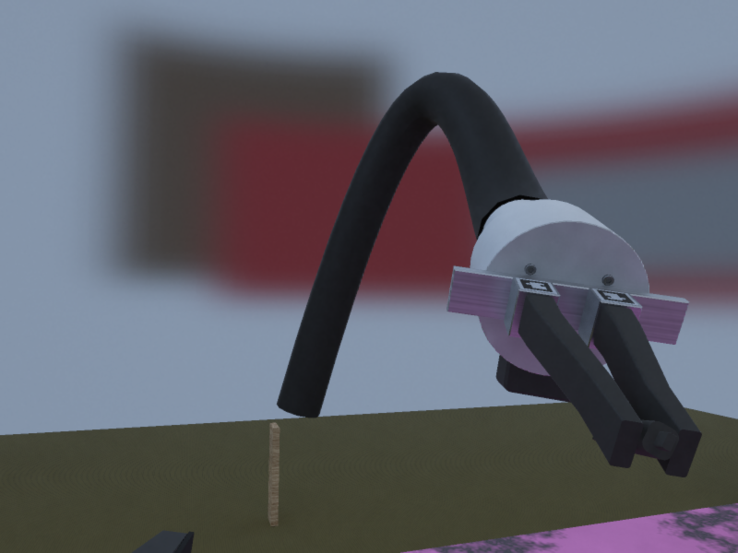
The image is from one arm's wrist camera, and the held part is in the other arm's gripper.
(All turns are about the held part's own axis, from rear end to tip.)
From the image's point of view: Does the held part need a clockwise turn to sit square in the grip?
no
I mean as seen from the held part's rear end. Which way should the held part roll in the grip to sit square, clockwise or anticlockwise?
clockwise
